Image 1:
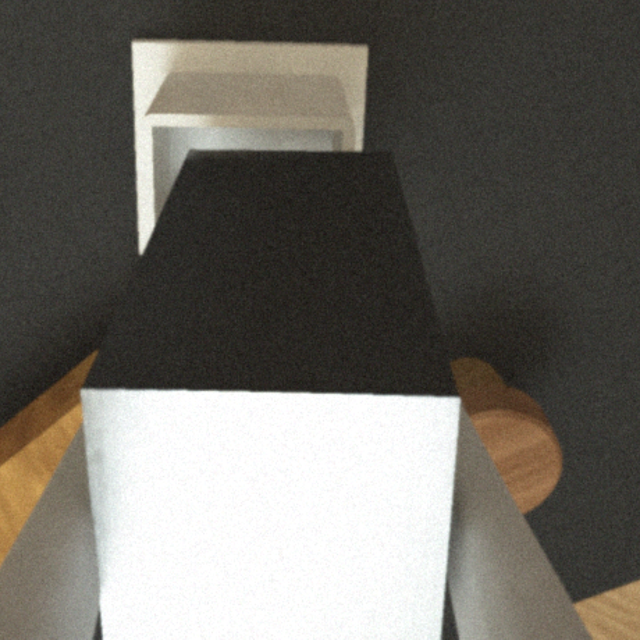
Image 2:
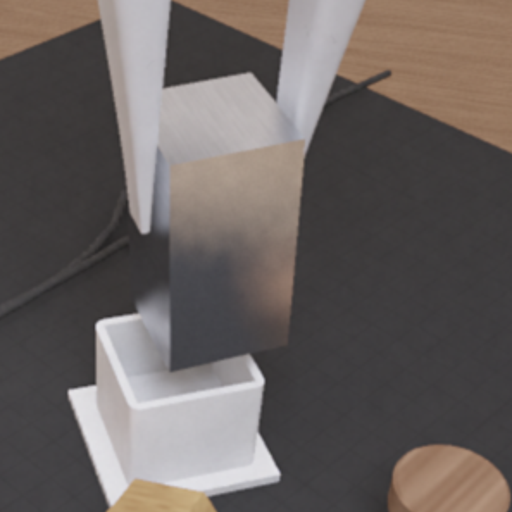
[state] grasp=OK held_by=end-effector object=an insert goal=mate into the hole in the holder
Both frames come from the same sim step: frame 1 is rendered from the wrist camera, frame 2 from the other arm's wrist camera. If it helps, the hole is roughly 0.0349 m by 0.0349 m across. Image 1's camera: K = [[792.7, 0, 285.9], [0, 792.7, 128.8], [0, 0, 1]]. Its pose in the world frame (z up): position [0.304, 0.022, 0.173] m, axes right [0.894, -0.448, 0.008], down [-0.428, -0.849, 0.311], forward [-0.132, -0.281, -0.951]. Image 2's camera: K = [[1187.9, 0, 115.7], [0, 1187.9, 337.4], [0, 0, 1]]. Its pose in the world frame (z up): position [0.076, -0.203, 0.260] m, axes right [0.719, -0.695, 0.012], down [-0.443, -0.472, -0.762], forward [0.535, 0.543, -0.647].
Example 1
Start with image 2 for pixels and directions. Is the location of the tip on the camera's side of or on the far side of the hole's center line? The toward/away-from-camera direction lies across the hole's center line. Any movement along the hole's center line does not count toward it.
far side
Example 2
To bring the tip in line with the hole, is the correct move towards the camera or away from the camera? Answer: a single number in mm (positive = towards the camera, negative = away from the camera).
2.7
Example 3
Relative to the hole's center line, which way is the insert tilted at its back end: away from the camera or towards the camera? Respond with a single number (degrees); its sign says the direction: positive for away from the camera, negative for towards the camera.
-1
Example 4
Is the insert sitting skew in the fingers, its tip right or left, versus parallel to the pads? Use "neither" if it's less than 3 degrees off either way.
neither
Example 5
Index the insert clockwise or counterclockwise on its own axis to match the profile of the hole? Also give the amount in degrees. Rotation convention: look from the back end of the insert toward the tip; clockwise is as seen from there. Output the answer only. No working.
1 degree clockwise
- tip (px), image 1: (290, 242)
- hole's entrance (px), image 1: (246, 215)
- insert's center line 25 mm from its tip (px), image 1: (284, 318)
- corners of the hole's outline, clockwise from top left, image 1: (151, 125), (343, 130), (334, 299), (156, 295)
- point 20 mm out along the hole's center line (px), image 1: (241, 266)
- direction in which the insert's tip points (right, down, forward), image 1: [0.03, -0.31, 0.95]
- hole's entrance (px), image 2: (177, 352)
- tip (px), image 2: (206, 320)
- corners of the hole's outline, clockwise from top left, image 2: (103, 325), (214, 306), (256, 381), (137, 403)
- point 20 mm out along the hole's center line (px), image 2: (181, 298)
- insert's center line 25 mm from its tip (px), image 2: (208, 249)
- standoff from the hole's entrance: 10.5 mm
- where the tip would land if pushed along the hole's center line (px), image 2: (204, 348)
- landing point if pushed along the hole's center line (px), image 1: (289, 217)
